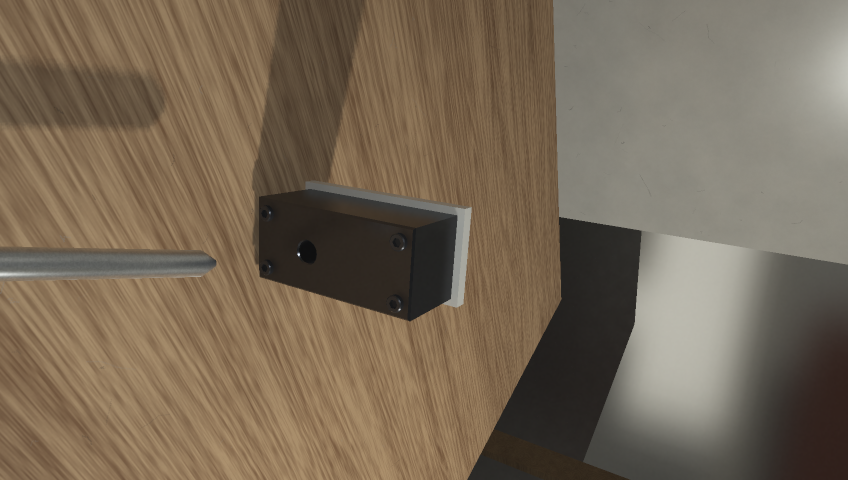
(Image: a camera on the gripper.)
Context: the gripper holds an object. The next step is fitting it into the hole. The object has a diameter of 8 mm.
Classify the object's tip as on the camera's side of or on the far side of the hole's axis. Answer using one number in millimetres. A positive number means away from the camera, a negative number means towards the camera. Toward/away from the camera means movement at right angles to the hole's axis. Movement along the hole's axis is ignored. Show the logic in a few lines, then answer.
Tip at [213, 263], hole at [306, 252]
Gap along the axis ≈ 41.2 mm
Pushed straight in, it lands at [306, 239]
Its miss has a component of 3.2 px towards the camera
Scale that way ≈ 2.0 px/mm
Offset = 3.2 / 2.0 = 1.6 mm
Answer: -1.6
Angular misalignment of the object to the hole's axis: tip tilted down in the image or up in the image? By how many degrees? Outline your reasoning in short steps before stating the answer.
Tip at [213, 263]
50 mm back along its center line: [26, 263]
If it were straight, that would be at [36, 309]
The difference has a component of 46.7 px up in the image
At about 4.33 px/mm, that's 46.7 / 4.33 = 10.8 mm
Its back end leans asin(10.8 / 50) = 12° that way, so its tip points down in the image
Answer: 12° down
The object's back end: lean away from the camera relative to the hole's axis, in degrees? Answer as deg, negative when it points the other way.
1
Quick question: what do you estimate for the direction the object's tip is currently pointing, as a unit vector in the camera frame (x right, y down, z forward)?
[0.57, 0.03, 0.82]
